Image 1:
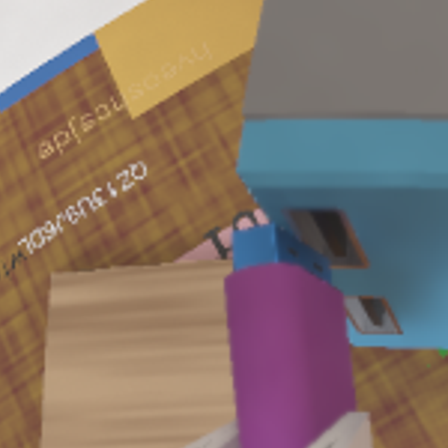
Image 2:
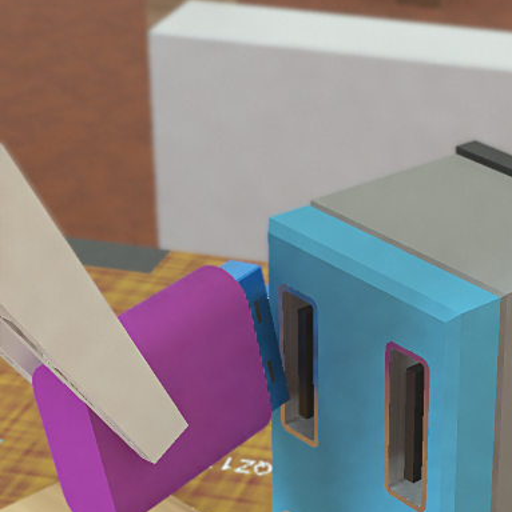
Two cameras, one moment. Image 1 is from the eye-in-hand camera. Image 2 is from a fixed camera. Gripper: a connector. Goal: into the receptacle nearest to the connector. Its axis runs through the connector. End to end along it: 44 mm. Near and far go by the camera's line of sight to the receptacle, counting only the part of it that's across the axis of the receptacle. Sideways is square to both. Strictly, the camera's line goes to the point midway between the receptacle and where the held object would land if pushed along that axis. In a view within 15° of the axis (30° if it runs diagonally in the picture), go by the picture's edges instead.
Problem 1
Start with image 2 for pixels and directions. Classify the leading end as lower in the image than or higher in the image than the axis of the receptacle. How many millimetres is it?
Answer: 8 mm higher
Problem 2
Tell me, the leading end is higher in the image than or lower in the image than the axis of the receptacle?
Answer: Higher
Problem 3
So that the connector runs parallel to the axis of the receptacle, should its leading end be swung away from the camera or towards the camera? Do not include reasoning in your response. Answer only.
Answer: Towards
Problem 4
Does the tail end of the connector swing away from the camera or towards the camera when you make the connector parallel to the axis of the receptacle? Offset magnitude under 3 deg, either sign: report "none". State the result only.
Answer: Away
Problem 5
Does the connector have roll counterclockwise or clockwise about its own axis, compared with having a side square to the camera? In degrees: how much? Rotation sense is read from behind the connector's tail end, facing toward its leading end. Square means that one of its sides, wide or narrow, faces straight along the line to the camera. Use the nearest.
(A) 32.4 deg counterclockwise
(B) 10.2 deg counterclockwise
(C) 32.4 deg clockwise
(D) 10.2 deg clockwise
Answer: C
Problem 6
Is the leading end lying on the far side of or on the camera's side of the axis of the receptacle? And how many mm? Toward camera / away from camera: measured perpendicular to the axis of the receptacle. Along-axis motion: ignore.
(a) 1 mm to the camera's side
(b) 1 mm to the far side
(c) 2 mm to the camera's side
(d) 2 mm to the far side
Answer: d
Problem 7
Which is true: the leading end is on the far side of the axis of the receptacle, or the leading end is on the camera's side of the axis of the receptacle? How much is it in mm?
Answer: 2 mm to the far side
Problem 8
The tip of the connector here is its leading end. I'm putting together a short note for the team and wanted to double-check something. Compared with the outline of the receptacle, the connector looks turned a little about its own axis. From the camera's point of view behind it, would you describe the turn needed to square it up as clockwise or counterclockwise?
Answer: Clockwise
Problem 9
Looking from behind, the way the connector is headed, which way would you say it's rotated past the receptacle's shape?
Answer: Counterclockwise.
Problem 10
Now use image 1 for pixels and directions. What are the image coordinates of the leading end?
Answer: (283, 246)
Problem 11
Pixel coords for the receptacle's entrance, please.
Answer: (328, 240)
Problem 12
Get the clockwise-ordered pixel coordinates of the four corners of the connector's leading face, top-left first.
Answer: (229, 231), (273, 221), (330, 259), (291, 267)
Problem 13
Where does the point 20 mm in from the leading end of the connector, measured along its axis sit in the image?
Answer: (294, 363)
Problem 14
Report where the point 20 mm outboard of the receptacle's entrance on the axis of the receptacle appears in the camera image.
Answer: (317, 352)
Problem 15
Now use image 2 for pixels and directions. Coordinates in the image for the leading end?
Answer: (261, 330)
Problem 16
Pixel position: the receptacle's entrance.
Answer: (298, 366)
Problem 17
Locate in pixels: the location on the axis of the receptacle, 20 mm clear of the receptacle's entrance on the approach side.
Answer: (206, 403)
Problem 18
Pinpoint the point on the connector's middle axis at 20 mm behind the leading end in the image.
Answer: (181, 382)
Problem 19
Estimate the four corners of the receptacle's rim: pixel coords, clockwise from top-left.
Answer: (282, 289), (313, 305), (314, 442), (285, 424)
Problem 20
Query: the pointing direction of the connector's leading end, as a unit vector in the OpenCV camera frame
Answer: [0.56, -0.42, 0.72]
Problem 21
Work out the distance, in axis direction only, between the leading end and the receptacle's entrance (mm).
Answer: 3
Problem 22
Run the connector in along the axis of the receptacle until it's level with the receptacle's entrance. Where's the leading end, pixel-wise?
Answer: (275, 324)
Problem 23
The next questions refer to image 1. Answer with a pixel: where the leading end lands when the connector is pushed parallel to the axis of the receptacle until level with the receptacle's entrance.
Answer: (285, 227)
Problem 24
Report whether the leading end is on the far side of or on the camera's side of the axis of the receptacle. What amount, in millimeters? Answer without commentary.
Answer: 4 mm to the camera's side
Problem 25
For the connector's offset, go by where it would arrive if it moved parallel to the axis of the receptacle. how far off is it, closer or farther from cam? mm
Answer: closer, 4 mm
